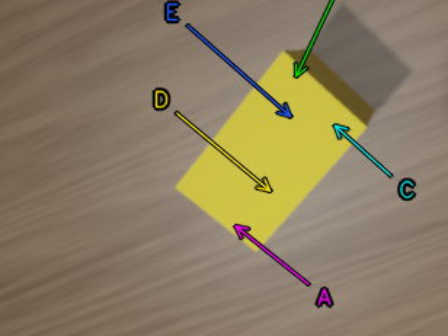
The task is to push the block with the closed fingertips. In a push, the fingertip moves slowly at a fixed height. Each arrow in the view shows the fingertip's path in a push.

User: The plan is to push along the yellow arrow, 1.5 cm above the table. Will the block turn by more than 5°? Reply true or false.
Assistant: true
